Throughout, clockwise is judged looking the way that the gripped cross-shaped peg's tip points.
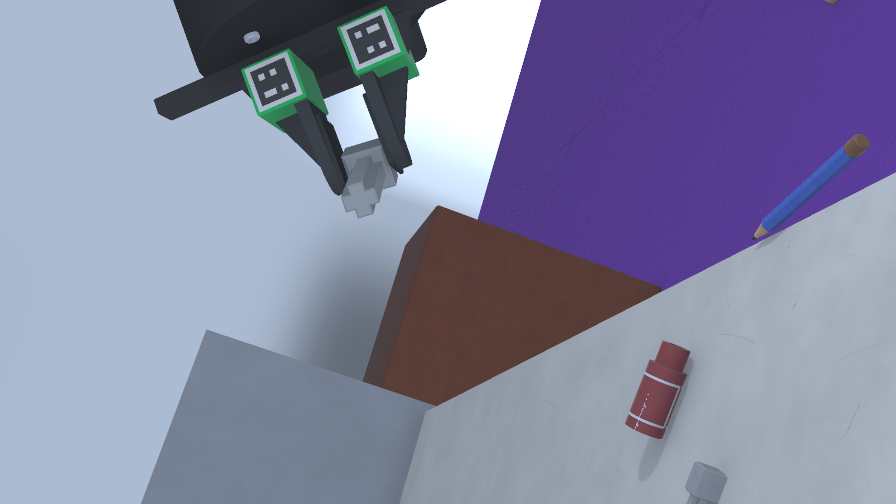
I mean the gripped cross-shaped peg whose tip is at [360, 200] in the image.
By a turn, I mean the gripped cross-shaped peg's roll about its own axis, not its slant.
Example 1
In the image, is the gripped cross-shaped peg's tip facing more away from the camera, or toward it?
toward

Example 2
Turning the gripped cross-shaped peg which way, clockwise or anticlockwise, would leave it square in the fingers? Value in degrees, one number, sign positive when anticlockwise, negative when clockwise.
-6.3

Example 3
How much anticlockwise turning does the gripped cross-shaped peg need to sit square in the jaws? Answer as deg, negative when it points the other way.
-6.3
